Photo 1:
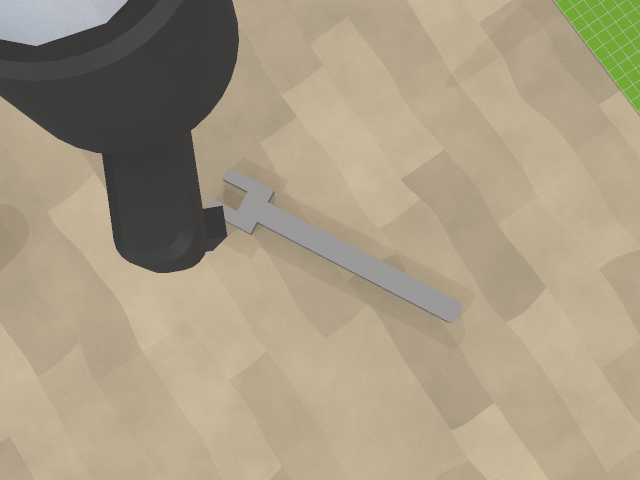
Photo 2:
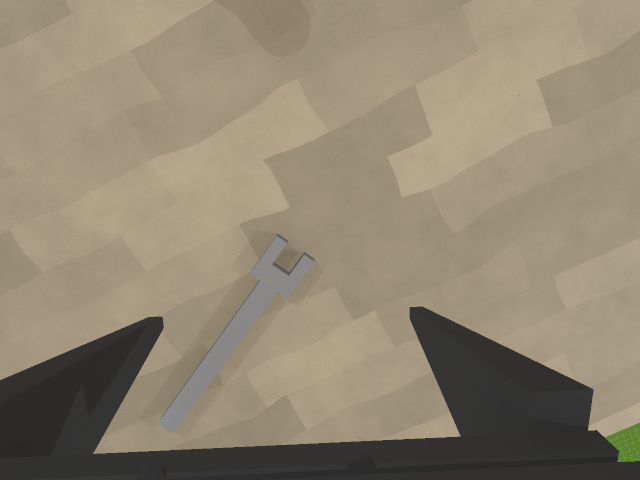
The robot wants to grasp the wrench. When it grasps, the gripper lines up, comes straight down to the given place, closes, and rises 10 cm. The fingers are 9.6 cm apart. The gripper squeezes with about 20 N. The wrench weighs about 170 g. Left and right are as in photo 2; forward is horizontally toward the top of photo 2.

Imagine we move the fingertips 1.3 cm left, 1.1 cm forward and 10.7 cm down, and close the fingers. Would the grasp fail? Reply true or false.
true

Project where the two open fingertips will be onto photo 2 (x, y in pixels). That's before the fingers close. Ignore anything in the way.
(202, 238) and (348, 233)

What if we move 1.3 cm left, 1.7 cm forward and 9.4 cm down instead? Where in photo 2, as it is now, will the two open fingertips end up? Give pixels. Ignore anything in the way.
(196, 232) and (350, 227)

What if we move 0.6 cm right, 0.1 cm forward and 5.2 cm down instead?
(212, 277) and (395, 271)
